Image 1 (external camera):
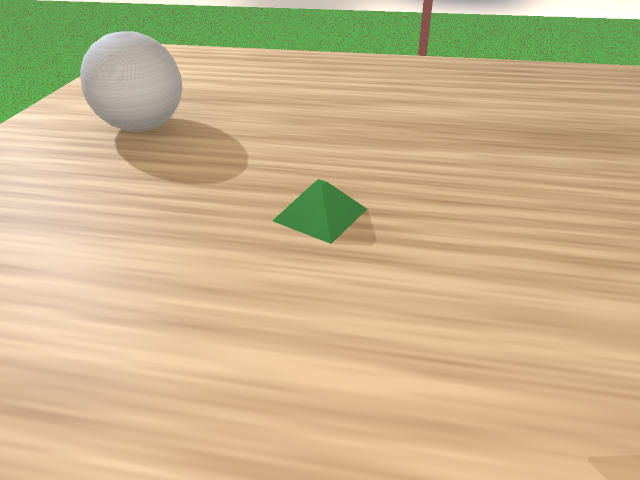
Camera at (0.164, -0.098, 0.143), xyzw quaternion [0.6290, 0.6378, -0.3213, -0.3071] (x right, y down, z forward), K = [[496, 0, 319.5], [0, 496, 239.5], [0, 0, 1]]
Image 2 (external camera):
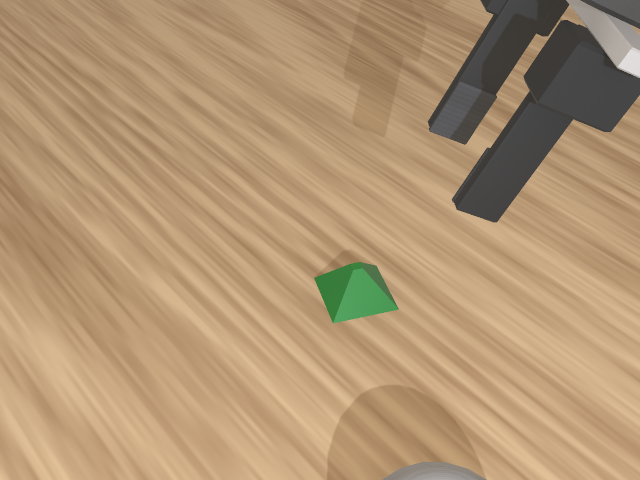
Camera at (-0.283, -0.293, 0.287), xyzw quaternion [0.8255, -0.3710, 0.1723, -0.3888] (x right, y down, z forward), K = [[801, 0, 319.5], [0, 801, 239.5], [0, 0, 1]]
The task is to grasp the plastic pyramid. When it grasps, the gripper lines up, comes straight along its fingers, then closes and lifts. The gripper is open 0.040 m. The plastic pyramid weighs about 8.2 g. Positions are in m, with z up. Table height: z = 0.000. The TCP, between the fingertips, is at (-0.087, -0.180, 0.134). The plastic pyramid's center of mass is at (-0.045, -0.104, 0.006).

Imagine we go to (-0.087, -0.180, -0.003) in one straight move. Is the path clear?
No.
